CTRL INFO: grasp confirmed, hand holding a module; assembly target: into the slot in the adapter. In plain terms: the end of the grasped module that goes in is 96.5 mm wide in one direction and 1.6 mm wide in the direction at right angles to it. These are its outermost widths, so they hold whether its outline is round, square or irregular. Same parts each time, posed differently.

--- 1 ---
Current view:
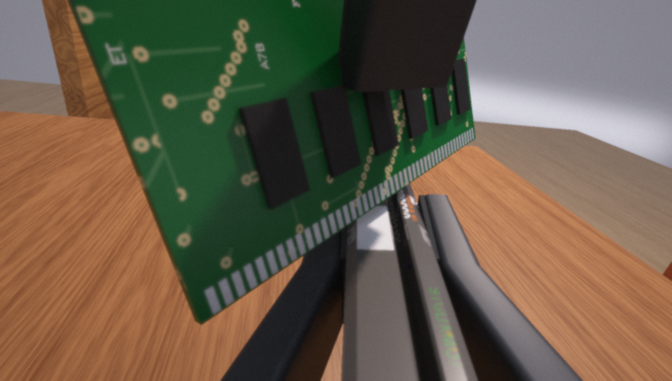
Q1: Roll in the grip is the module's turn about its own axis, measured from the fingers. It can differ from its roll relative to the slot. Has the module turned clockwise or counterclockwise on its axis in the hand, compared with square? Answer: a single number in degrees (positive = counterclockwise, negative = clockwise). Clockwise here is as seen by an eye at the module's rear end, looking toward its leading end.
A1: +20.8

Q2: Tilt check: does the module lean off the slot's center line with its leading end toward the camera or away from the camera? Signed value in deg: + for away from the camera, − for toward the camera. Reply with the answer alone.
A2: -7.3

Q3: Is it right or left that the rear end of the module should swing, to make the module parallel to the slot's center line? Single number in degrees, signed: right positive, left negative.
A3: +13.3

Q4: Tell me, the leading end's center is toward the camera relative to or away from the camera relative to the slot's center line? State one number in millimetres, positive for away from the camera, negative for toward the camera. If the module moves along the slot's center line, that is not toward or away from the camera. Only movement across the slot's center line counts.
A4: -4

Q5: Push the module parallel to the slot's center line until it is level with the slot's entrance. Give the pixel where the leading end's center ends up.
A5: (394, 204)

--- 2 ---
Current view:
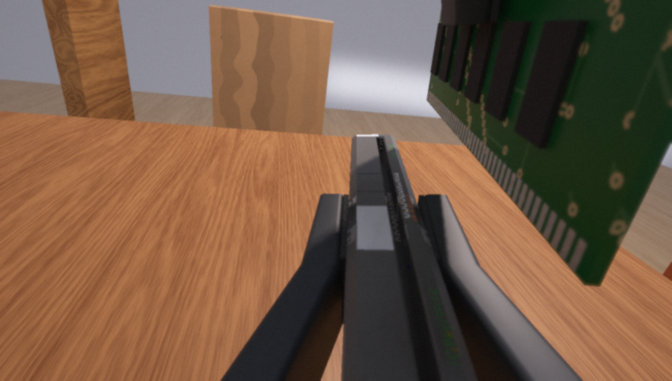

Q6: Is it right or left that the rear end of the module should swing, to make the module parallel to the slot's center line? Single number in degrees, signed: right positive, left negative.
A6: -3.9

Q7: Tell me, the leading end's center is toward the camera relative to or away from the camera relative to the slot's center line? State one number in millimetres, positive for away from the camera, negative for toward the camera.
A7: +6

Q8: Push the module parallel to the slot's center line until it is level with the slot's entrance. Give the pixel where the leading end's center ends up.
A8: (457, 190)
